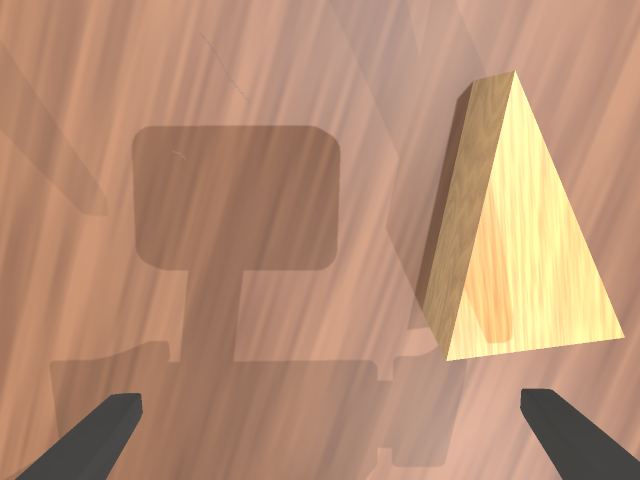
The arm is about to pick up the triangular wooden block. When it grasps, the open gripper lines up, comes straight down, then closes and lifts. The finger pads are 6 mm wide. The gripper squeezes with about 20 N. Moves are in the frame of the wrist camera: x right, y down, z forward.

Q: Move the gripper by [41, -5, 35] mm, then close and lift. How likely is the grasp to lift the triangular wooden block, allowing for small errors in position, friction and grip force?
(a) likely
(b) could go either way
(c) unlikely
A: c
